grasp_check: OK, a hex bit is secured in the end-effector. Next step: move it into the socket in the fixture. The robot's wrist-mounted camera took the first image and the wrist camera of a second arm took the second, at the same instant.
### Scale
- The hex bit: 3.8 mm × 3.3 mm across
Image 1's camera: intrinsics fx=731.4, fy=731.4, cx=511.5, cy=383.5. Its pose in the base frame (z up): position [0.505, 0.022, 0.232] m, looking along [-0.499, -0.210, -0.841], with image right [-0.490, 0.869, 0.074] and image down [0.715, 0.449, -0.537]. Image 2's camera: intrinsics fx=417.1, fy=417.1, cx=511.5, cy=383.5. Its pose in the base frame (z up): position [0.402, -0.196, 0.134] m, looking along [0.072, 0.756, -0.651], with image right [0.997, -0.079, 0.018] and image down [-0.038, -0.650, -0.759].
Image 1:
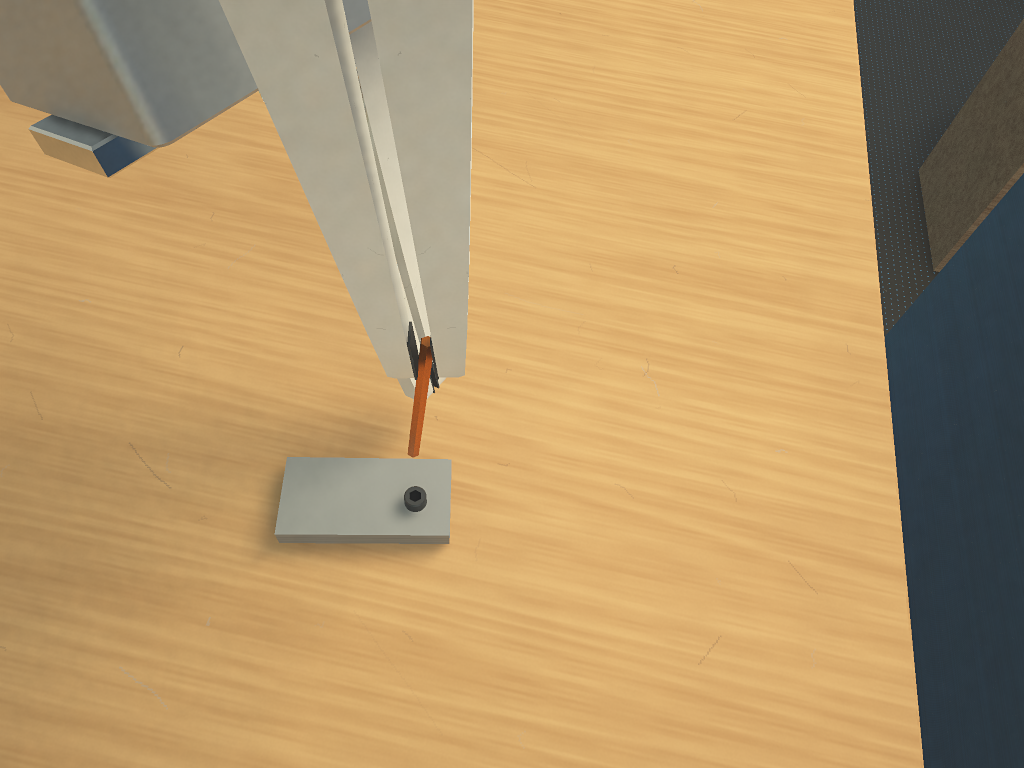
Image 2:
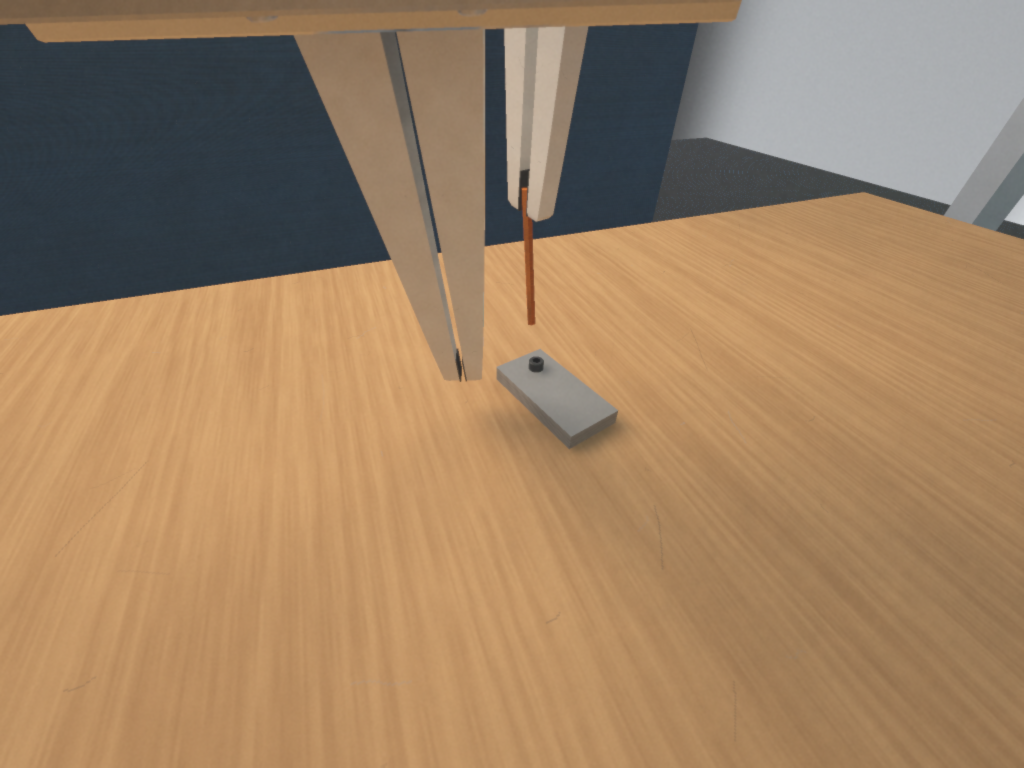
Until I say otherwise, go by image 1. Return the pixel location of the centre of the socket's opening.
(415, 495)
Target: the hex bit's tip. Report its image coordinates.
(413, 452)
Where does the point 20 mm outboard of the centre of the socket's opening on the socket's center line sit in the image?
(412, 468)
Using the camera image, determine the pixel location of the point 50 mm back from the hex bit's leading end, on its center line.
(426, 354)
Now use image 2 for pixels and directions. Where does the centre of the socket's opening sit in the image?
(536, 360)
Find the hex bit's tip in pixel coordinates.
(531, 323)
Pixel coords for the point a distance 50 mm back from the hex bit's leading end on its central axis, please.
(526, 203)
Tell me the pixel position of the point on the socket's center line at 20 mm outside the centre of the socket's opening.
(539, 324)
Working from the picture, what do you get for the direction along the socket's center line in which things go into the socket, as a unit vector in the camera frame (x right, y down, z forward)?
[-0.02, 0.76, 0.65]
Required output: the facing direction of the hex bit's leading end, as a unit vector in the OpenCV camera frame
[0.06, 0.80, 0.60]
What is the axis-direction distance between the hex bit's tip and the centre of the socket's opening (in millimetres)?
22 mm
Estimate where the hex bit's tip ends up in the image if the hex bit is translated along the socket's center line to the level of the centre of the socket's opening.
(529, 363)
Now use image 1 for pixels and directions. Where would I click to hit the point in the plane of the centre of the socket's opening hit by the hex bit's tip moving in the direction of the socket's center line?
(415, 483)
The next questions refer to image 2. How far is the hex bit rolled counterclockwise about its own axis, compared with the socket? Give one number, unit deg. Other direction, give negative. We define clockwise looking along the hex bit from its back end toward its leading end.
-1
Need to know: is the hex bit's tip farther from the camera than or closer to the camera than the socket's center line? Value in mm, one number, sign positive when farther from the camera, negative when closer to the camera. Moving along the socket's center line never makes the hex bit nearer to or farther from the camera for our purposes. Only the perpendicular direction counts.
-3
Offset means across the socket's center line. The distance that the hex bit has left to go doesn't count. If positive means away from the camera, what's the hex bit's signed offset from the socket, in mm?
-3 mm
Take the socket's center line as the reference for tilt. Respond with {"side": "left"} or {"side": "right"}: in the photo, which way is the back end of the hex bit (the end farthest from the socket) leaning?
{"side": "left"}
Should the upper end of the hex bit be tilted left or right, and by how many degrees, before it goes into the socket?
Right, 5 degrees
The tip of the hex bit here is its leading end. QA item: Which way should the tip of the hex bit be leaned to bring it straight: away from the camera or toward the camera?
The tip should be leaned 3° away from the camera.
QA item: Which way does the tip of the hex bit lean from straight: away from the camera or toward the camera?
The tip leans 3° toward the camera.
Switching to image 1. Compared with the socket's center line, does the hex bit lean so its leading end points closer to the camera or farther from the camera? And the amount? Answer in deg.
closer, 1°
